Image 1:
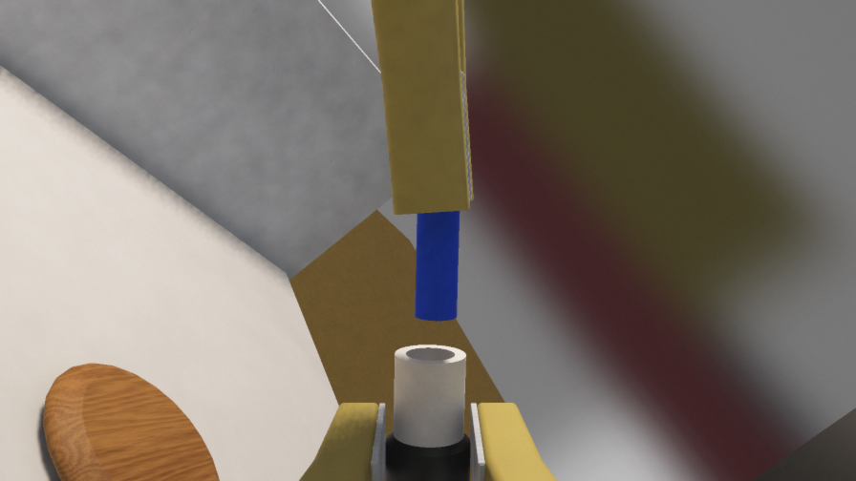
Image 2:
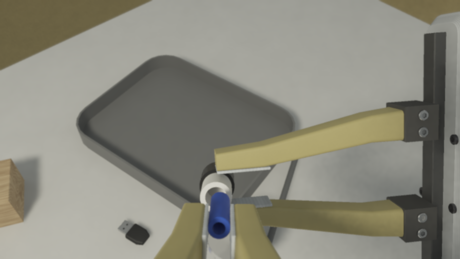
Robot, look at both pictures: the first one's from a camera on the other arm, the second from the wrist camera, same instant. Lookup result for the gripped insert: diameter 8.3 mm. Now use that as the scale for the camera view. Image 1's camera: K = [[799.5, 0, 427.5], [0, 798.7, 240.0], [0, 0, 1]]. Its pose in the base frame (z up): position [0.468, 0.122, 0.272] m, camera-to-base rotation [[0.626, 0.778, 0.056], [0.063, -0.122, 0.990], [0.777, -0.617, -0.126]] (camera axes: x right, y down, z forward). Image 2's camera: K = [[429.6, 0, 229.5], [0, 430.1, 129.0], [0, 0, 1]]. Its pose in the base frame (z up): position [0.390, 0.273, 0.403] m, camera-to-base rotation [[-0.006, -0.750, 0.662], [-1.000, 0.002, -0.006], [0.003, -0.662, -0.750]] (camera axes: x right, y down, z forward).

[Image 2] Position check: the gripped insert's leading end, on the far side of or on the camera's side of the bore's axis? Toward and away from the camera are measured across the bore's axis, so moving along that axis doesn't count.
camera's side

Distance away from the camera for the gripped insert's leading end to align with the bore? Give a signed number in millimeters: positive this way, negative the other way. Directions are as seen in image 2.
1.1

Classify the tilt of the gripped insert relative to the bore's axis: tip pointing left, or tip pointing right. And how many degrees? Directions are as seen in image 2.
0.0°

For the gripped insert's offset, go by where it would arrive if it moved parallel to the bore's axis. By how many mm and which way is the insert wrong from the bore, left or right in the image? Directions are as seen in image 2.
2.0 mm right
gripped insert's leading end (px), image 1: [435, 316]
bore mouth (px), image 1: [430, 353]
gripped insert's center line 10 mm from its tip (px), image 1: [437, 265]
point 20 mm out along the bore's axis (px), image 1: [432, 255]
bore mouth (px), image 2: [216, 197]
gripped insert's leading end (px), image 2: [220, 201]
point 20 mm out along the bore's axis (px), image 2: [214, 212]
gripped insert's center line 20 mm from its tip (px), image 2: [219, 217]
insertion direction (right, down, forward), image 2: [-0.01, -0.15, 0.99]
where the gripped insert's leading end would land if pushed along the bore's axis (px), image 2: [220, 195]
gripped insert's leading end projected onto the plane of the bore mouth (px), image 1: [434, 356]

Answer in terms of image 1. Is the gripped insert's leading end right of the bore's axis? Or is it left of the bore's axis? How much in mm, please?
0.9 mm right

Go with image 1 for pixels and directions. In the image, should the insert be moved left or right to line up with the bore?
Left
